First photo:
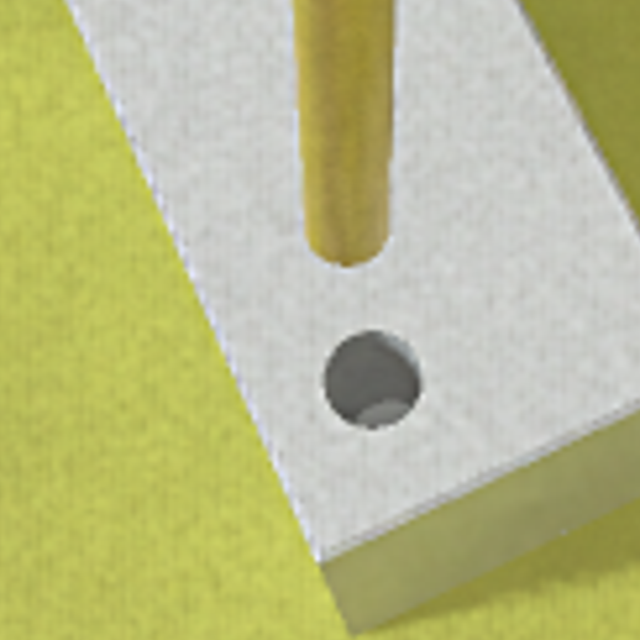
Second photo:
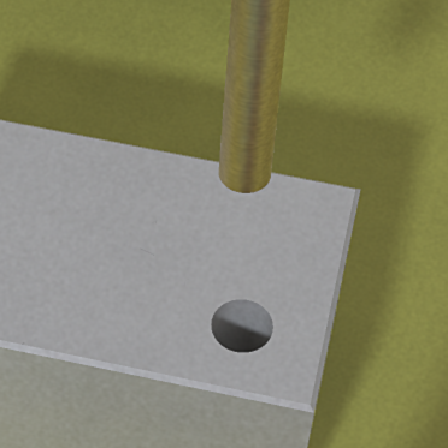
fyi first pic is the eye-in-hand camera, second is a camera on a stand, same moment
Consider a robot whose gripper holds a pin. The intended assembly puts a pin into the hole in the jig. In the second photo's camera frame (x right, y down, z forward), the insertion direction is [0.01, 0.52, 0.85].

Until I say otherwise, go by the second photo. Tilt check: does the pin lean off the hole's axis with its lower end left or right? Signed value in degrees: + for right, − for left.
1
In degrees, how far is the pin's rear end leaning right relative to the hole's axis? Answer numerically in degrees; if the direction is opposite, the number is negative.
-1
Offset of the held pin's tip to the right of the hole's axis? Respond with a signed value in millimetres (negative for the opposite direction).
-1.9
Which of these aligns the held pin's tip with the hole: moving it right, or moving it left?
Right
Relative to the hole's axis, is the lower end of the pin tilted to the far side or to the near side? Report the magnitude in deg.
Near side, 5°
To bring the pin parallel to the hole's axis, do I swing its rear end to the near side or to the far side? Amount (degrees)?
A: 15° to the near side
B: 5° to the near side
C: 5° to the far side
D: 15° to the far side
B
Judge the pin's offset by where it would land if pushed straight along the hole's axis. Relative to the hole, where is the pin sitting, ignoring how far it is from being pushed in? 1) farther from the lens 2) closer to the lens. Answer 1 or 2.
1
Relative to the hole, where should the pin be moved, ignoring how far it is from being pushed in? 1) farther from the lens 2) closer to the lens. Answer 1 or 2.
2
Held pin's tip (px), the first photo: (347,225)
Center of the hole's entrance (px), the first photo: (372,379)
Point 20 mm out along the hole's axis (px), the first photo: (354,312)
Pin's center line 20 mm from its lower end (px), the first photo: (345,116)
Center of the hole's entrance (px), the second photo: (242,325)
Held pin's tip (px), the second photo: (244,173)
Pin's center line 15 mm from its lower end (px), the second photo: (252,90)
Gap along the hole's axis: 33.8 mm
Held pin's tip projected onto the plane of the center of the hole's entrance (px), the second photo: (229,313)
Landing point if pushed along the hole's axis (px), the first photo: (379,350)
